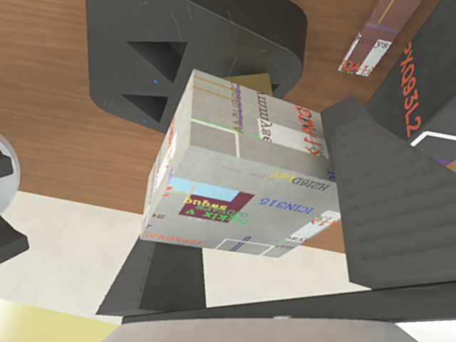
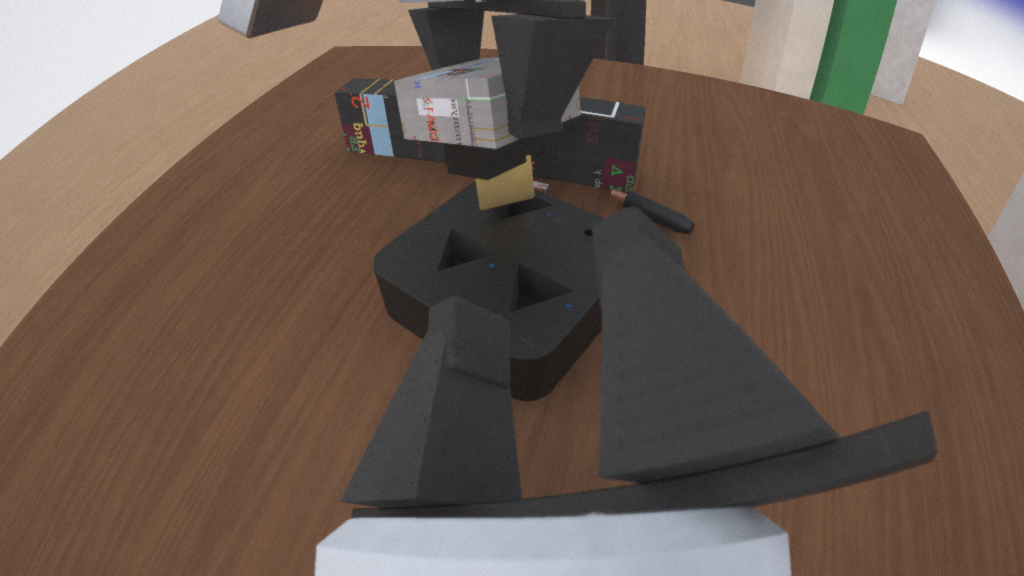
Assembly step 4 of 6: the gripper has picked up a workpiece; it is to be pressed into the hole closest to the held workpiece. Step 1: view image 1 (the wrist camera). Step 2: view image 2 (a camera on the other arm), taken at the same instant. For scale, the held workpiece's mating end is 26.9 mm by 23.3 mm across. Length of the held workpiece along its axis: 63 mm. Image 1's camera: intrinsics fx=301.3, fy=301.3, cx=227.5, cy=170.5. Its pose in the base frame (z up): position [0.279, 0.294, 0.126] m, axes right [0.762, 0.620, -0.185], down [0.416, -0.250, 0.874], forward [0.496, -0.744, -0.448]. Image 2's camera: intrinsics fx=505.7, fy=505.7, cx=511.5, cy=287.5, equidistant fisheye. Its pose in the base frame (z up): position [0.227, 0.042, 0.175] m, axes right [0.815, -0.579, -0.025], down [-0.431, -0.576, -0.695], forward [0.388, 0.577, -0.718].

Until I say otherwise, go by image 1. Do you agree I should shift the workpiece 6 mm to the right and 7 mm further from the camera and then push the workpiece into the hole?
Not yet. Swing the workpiece's back end 11° to the left and 10° further from the camera, pivoting on its leading end. Then make that move, and slide it straight in.
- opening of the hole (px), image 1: [250, 95]
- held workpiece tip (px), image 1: [238, 90]
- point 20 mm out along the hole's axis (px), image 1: [243, 129]
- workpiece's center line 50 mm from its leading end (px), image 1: [245, 184]
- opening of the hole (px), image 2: [520, 202]
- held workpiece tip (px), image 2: [502, 199]
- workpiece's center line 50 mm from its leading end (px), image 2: [489, 95]
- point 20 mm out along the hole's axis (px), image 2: [520, 168]
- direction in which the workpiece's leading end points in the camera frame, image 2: [0.11, 0.85, 0.52]
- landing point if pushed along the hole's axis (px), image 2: [502, 206]
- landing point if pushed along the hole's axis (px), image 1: [239, 82]

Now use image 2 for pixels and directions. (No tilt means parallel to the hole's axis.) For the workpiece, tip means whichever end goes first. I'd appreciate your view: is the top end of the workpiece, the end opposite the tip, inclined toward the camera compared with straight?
No

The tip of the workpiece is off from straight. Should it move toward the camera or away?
away
